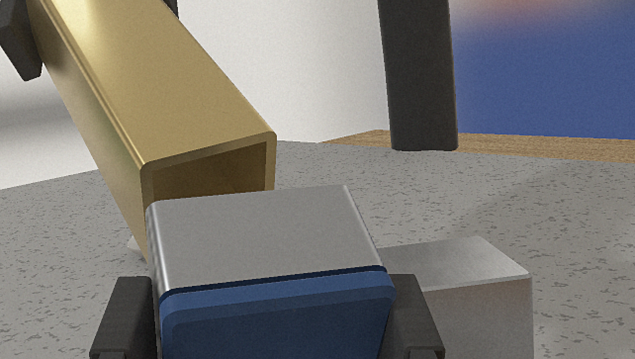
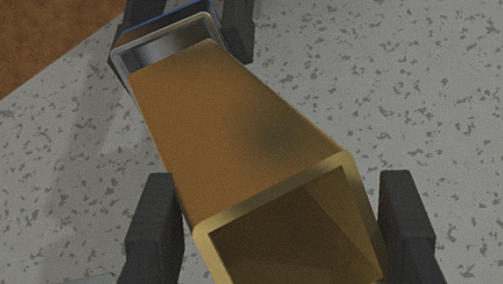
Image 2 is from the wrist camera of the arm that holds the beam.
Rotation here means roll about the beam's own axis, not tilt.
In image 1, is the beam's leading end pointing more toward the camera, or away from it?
toward

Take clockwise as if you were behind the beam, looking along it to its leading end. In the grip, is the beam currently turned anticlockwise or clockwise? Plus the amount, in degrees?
21 deg anticlockwise

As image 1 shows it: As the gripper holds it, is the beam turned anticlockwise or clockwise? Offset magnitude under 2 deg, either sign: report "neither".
clockwise

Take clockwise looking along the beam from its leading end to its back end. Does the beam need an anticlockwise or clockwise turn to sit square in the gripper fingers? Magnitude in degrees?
21 deg anticlockwise
